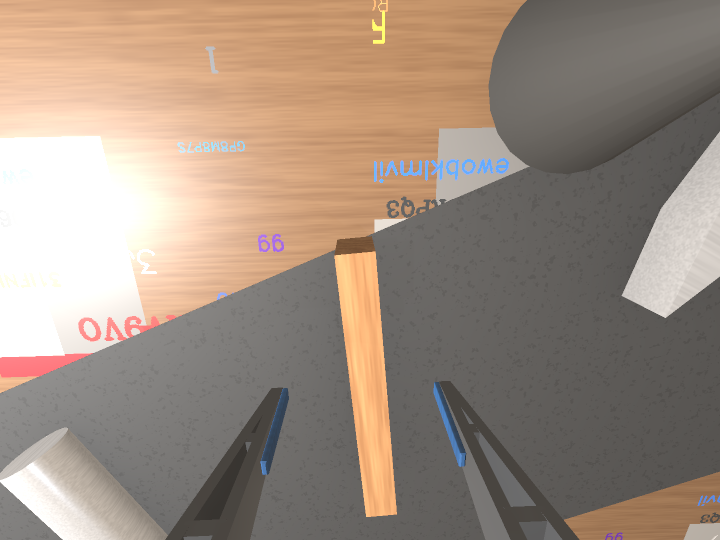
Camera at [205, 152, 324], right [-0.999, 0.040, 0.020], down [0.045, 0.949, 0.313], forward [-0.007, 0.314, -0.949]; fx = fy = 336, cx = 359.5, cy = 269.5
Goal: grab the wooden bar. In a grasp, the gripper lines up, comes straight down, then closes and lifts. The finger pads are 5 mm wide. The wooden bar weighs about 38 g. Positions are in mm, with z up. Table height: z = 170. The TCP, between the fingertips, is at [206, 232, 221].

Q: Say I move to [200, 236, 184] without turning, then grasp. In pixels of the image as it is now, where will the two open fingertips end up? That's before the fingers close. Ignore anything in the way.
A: [316, 347] and [428, 343]

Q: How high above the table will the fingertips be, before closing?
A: 14 mm

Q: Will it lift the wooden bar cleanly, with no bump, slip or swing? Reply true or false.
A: true

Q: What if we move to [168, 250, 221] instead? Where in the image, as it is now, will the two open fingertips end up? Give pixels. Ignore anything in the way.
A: [391, 428] and [528, 422]

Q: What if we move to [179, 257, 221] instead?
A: [363, 444] and [498, 438]

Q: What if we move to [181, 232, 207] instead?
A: [354, 367] and [485, 362]

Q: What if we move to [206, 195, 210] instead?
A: [283, 288] and [429, 282]

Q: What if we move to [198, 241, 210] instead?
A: [315, 393] and [446, 387]
